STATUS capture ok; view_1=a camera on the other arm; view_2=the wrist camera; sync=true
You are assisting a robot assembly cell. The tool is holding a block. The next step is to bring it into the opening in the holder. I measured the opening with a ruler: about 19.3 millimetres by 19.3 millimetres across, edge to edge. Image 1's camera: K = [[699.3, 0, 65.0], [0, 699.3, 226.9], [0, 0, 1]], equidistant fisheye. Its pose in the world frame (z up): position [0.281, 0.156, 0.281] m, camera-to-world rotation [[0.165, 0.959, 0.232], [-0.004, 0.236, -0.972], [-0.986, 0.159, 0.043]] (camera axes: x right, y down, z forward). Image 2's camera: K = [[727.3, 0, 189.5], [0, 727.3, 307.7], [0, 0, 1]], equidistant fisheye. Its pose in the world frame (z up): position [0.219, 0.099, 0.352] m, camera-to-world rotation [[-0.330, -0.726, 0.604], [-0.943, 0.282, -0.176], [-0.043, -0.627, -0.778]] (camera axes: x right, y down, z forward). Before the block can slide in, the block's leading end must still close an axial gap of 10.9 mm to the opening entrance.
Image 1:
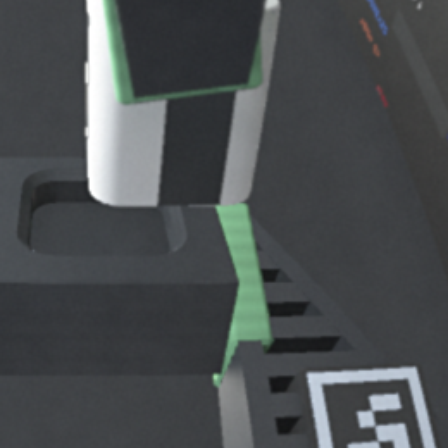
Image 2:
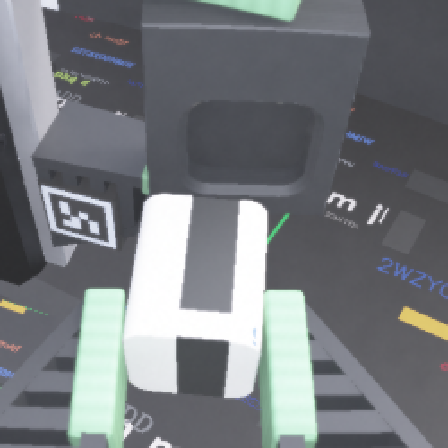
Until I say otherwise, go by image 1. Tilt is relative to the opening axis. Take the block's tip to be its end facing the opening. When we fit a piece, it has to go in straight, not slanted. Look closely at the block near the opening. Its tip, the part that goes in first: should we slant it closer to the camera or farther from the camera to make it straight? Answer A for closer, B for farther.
A

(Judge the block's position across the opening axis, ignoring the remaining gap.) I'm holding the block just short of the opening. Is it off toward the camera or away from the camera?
It's off toward the camera.

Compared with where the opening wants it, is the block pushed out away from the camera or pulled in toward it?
Pulled in

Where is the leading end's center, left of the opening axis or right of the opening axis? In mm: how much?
right, 8 mm
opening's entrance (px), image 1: (100, 207)
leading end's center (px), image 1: (164, 161)
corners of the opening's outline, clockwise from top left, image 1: (32, 172), (163, 173), (180, 249), (25, 248)
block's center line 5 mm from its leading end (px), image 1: (167, 125)
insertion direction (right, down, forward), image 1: [0.00, 0.83, 0.56]
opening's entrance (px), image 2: (249, 151)
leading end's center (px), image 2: (204, 233)
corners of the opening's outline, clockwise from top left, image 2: (187, 106), (319, 110), (301, 192), (186, 189)
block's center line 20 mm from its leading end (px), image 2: (192, 348)
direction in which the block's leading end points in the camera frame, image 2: [0.09, -0.86, 0.50]
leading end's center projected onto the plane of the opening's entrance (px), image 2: (204, 179)
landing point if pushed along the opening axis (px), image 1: (158, 235)

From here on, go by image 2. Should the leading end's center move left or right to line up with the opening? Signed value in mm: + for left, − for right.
-7

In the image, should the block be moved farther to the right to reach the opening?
Yes
